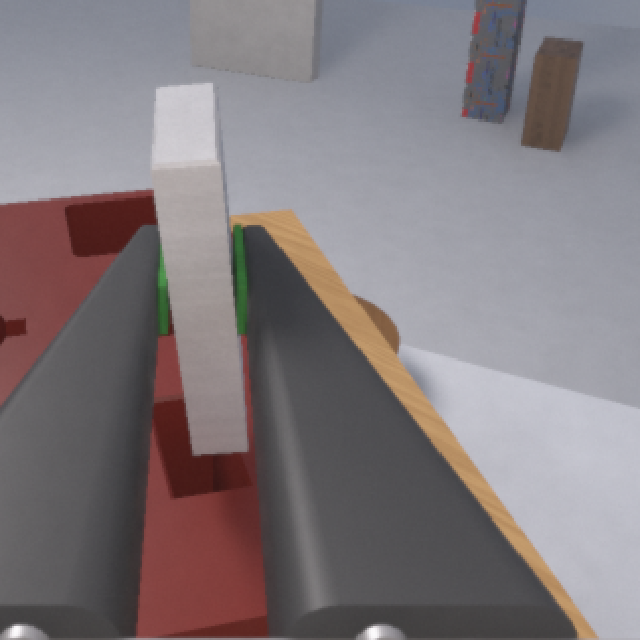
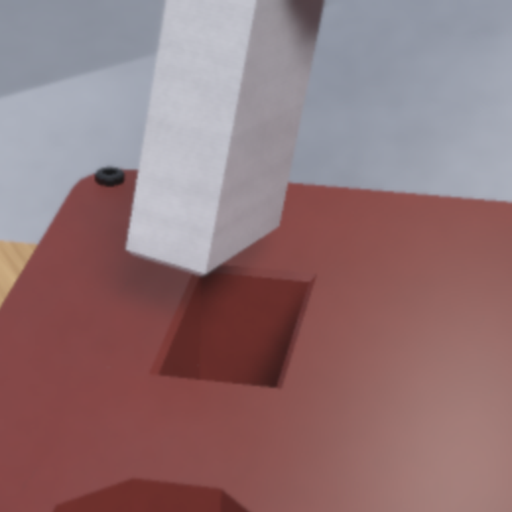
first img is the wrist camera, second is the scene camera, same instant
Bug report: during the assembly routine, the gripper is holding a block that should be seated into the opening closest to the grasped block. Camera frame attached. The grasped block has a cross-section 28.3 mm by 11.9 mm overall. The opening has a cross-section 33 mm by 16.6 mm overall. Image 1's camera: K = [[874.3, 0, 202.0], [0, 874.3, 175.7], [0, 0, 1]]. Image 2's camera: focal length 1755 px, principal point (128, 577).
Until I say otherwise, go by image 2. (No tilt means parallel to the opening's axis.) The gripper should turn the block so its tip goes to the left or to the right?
So the tip goes to the right.

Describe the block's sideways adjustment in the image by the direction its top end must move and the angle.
Left, 8.8°

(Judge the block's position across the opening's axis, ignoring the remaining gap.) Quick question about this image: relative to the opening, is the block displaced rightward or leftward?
It's displaced leftward.

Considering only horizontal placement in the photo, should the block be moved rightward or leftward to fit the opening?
It should be moved rightward.

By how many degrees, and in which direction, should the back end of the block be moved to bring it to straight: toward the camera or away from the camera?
7.5°, toward the camera

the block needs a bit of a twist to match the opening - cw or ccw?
ccw

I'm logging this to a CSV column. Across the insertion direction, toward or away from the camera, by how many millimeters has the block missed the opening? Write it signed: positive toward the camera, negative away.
-2.9

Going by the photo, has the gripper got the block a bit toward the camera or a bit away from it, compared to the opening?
A bit away from the camera, 2.9 mm.
